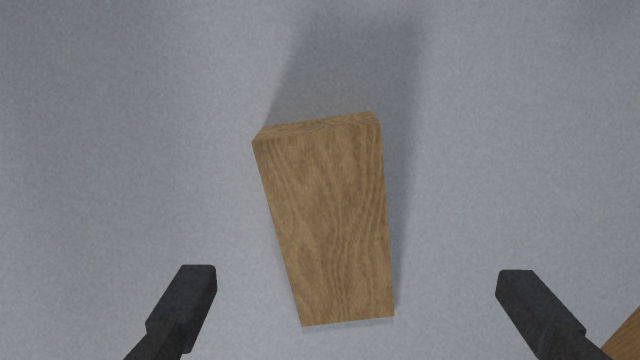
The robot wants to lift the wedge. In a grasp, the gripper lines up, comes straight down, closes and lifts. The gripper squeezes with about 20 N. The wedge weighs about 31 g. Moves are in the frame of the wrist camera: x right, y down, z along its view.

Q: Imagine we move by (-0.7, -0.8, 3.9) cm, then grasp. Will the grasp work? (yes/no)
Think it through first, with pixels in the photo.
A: Open fingertips: (224, 232) and (431, 235)
Their height above the table: 1.1 cm
Way in: clear.
The fingers overlap it by 0.5 cm from their tips.
Width at the pads: 4.2 cm
Once gripped, the pads press on it about 10° from head-on.
Weight: about 31 g
Center of mass: (329, 208), 1.0 cm horizontally from the middle of where it's gripped
The pads can hold that.
Answer: yes
